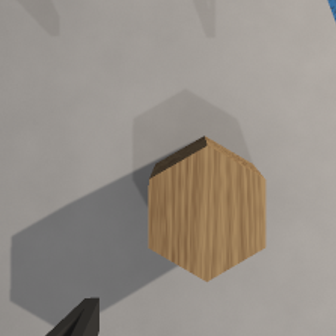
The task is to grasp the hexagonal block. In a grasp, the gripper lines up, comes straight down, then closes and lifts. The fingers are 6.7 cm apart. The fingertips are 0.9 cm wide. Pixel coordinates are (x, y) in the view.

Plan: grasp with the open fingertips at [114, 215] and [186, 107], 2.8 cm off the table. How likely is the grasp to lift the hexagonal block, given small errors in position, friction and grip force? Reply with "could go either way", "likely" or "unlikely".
unlikely
